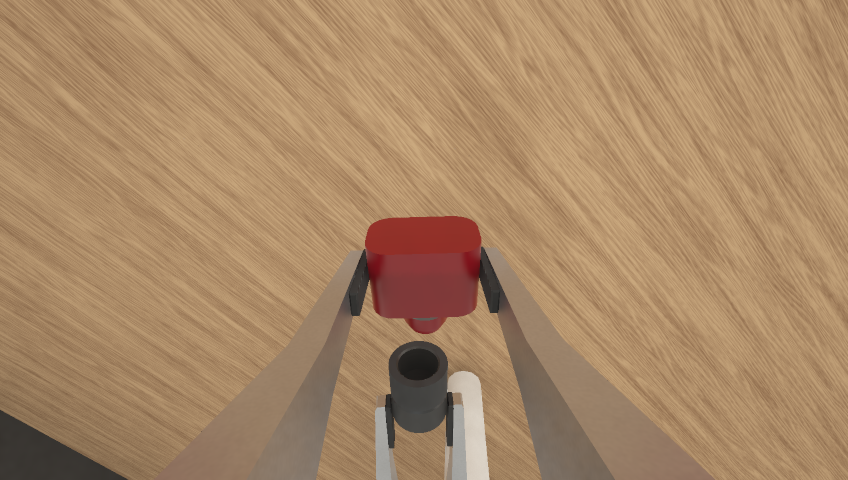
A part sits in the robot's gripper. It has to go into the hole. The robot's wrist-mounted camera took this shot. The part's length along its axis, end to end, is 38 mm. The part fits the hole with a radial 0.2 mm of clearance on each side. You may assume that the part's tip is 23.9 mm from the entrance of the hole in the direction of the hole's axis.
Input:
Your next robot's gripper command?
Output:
Tilt the part's rear end 3° further from the camera, pivoting on its tip. Shift the part 3.4 mm to the left and 2.6 mm further from the camera. Then guide it straight in.
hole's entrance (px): (418, 362)
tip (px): (425, 321)
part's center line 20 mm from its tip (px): (424, 279)
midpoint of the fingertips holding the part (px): (423, 256)
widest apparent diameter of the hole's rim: 40 px
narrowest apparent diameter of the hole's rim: 31 px
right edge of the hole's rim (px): (438, 361)
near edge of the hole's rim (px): (418, 379)
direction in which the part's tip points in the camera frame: [0.03, 0.86, 0.52]
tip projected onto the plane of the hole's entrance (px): (426, 367)
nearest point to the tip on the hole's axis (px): (416, 317)
